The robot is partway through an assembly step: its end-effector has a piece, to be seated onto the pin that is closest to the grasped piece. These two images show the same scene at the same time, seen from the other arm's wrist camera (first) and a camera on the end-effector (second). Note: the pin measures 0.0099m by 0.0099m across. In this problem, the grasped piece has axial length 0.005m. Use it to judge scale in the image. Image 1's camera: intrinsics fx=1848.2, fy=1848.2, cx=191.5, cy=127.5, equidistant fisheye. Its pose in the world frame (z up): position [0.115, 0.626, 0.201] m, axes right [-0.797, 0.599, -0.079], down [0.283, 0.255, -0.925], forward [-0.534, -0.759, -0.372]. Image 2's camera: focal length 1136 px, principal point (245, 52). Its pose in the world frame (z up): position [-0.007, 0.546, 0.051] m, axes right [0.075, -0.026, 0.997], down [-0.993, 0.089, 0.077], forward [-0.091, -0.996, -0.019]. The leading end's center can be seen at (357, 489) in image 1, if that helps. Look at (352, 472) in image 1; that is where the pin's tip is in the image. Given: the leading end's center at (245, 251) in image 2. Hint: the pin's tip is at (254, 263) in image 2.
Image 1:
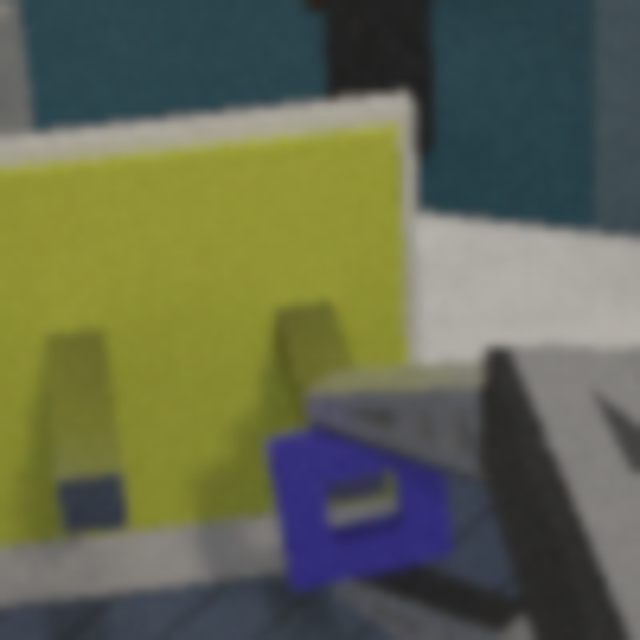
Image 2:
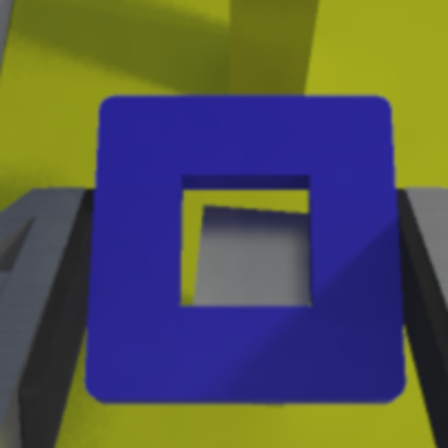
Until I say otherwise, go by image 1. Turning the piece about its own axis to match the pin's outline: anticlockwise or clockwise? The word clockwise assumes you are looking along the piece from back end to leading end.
Clockwise

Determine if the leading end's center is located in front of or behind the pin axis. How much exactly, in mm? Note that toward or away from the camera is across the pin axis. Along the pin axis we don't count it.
Behind, 0.8 mm

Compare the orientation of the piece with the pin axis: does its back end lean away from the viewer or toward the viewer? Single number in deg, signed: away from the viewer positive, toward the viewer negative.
1
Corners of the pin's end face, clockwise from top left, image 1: (318, 448), (384, 439), (386, 495), (321, 504)
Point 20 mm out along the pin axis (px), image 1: (378, 547)
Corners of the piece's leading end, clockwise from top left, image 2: (105, 113), (384, 113), (399, 404), (91, 404)
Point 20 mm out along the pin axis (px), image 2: (261, 188)
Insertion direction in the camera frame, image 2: [-0.02, 0.43, 0.90]
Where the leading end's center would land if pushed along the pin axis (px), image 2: (244, 262)
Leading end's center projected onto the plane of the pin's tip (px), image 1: (353, 477)
